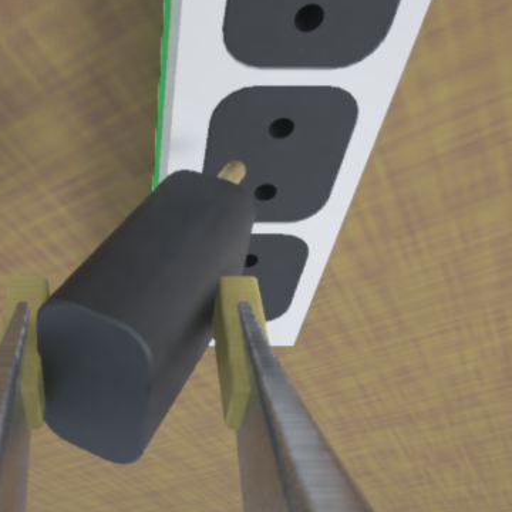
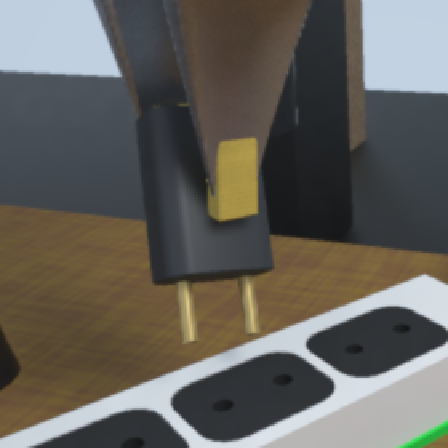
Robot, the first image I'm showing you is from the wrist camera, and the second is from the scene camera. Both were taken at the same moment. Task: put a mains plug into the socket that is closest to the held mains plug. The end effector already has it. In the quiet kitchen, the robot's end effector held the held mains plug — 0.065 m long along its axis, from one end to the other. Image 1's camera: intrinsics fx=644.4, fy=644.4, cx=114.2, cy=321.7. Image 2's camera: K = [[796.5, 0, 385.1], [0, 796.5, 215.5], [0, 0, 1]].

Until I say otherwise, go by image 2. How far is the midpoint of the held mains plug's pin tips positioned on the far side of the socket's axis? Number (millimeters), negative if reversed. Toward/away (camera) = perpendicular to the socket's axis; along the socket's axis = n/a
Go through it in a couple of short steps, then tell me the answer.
Image 2: tip at (222, 339), socket at (253, 392)
Image 1: tip at (229, 206), socket at (273, 162)
Let g be the gap along the axis, d the offset away from image 2's camera, and s the offset to the right in image 2
s ≈ -7.0 mm
In image 2 it looks 15.6 mm out along the axis: 0.84 g + 0.54 d + 0.01 s = 15.6
In image 1 it looks 7.0 mm out along the axis: 0.67 g - 0.55 d - 0.51 s = 7.0
Solving: g = 12.7 mm, d = 9.2 mm
=> +9.2
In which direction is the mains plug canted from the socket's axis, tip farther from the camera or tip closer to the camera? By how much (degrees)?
closer, 31°
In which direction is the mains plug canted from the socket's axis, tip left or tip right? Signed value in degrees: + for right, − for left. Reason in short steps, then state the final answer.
Tip at (222, 339)
50 mm back along its center line: (201, 165)
If it were straight, that would be at (204, 168)
The difference has a component of 4.3 px left
At about 3.76 px/mm, that's 4.3 / 3.76 = 1.1 mm
Its rear end leans asin(1.1 / 50) = 1° that way, so its tip points right
=> +1
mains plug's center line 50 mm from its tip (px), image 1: (130, 336)
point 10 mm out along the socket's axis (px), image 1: (279, 191)
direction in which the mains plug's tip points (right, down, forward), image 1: [0.46, -0.57, 0.68]
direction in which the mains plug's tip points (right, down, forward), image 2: [0.15, 0.98, -0.15]
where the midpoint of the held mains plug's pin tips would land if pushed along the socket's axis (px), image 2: (226, 378)
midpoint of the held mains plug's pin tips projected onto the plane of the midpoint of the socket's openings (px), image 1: (223, 169)
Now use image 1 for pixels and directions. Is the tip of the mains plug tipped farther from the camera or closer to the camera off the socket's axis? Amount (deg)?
farther, 21°
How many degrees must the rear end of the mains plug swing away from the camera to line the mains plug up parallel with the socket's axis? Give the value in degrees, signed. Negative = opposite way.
+21
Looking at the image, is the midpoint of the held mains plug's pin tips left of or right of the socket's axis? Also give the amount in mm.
left, 11.4 mm
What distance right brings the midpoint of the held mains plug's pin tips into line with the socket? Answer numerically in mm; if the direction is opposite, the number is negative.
+11.4
